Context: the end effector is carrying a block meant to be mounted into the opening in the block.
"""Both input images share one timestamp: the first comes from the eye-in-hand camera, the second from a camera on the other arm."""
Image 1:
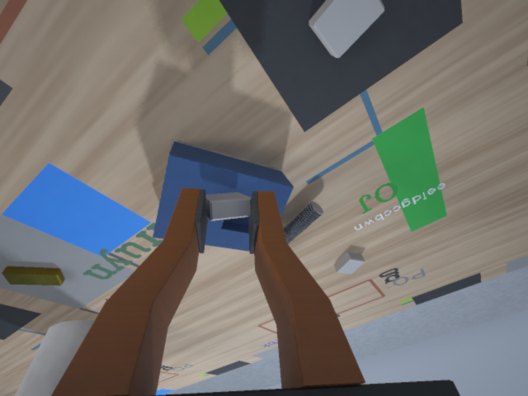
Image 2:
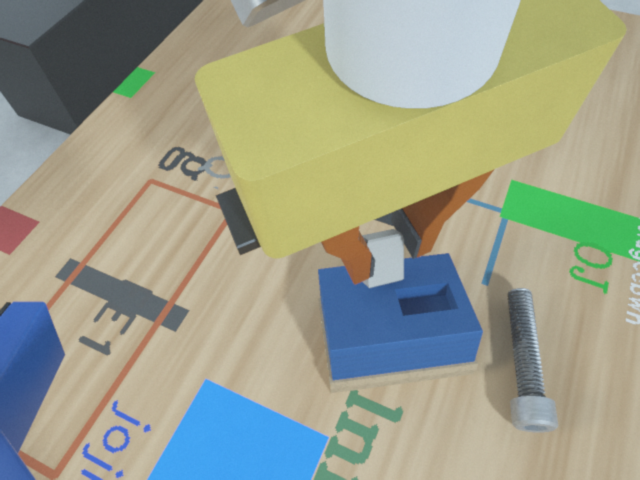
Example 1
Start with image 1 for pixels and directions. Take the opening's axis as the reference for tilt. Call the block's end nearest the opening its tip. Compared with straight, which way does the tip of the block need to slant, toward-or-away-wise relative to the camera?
Toward the camera
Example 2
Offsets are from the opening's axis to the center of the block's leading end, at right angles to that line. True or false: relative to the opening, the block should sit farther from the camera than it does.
True
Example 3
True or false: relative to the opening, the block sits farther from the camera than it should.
False
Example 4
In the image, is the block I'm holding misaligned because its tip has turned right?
No
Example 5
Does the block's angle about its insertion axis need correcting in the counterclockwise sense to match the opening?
No.
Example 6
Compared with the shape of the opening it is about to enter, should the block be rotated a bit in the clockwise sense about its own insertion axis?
Yes
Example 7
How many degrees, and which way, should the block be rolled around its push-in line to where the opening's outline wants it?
16° clockwise.
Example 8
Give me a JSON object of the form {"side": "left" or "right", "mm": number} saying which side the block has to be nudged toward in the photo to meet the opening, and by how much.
{"side": "right", "mm": 11.0}
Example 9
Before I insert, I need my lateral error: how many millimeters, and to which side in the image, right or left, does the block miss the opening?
11.0 mm, left
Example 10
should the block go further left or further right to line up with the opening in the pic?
further right
